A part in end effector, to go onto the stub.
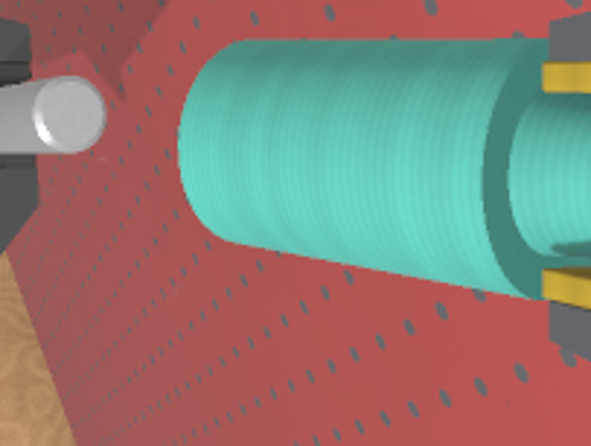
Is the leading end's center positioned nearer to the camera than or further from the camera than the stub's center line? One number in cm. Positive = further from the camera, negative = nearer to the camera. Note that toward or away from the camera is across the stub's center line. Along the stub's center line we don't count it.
0.20
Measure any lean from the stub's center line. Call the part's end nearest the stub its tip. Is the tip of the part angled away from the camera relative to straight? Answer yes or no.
no
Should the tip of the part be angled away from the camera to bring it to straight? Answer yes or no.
yes
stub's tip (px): (72, 113)
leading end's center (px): (247, 141)
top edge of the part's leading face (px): (248, 39)
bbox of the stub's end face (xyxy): [42, 82, 102, 145]
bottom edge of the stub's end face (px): (74, 145)
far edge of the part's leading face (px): (312, 133)
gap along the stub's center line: 3.16 cm
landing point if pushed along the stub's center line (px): (92, 144)
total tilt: 21°
